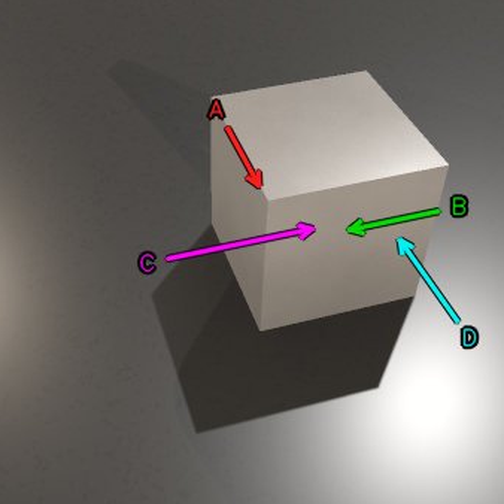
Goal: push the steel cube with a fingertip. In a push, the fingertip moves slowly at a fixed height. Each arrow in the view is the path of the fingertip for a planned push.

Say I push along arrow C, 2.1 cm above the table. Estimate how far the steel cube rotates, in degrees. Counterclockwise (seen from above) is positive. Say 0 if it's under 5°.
13
